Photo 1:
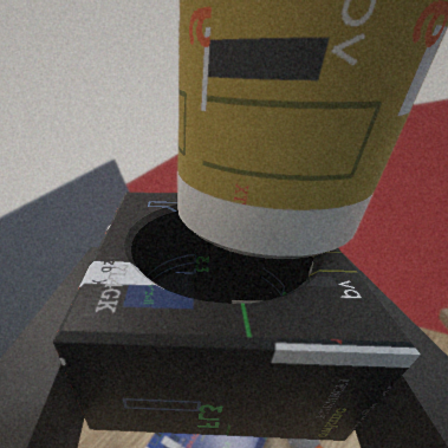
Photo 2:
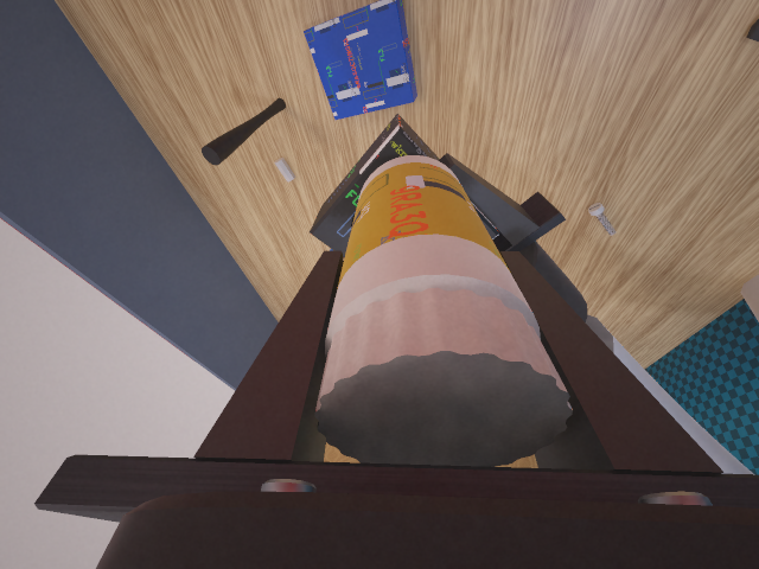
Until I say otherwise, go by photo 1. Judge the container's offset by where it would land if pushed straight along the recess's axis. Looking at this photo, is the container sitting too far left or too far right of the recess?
It's sitting too far right.
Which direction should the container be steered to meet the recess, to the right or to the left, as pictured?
It should be steered to the left.
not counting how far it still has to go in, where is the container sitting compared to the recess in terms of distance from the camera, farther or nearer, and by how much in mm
farther, 8.7 mm
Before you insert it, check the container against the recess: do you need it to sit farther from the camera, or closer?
Closer
